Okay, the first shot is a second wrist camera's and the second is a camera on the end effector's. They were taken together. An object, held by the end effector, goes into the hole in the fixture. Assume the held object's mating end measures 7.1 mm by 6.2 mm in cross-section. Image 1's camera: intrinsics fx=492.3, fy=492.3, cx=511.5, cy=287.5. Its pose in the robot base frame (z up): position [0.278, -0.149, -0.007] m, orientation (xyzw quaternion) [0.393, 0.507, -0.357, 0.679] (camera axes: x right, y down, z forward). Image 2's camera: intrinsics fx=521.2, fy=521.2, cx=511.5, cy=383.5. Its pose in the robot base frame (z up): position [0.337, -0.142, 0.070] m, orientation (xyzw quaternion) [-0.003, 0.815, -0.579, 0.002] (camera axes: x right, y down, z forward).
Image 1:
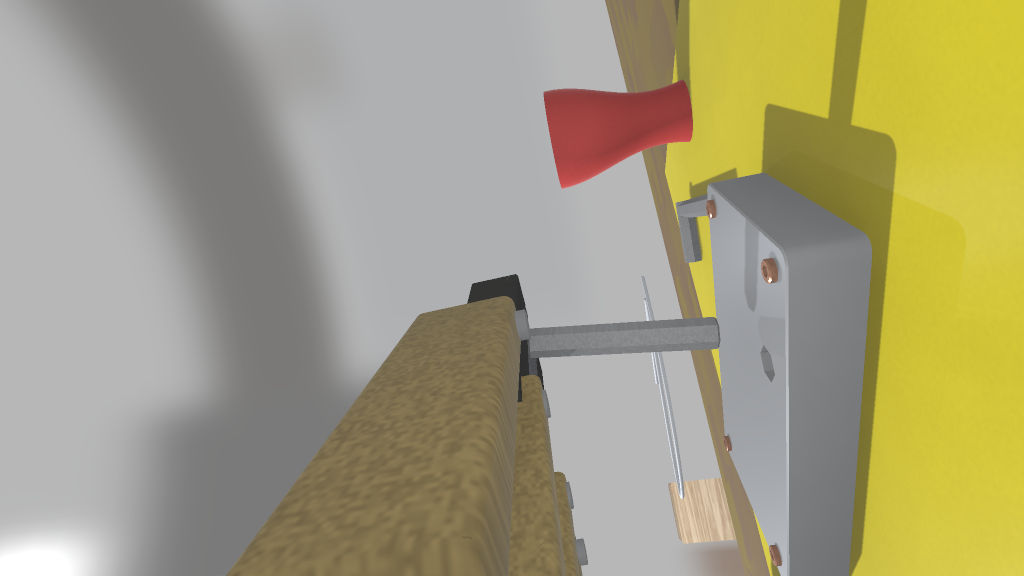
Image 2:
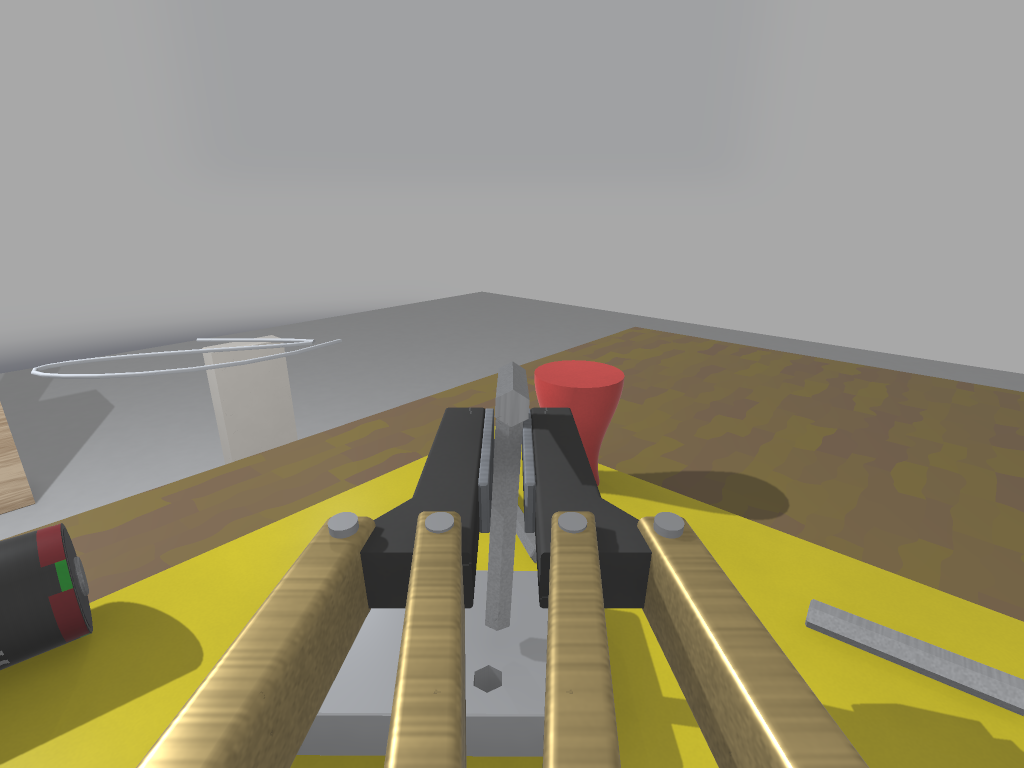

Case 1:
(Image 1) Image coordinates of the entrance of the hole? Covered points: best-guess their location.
(767, 363)
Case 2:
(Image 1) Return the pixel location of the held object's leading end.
(717, 332)
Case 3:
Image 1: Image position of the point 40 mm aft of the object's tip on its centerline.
(540, 342)
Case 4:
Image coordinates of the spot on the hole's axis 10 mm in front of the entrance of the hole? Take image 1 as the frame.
(715, 370)
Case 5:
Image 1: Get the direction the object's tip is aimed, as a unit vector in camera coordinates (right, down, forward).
[0.97, -0.08, -0.23]
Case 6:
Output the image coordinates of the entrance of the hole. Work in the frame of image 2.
(487, 678)
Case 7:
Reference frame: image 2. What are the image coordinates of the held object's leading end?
(497, 622)
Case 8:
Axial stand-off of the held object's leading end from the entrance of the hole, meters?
0.006 m
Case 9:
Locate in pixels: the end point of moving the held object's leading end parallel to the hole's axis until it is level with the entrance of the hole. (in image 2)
(497, 642)
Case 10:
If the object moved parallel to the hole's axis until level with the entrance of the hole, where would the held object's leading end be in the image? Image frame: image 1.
(748, 328)
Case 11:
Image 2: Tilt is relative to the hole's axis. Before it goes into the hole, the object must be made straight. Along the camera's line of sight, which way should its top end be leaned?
Toward the camera
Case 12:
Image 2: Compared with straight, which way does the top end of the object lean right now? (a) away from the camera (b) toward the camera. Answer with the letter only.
a
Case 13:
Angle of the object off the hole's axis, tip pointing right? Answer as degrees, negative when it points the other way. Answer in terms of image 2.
-3.5
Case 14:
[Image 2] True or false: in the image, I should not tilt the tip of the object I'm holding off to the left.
True
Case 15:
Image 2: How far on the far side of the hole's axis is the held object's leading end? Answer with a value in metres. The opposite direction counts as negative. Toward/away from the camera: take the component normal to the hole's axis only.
0.011
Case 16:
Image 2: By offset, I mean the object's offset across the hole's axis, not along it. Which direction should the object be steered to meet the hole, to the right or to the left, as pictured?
It should be steered to the left.
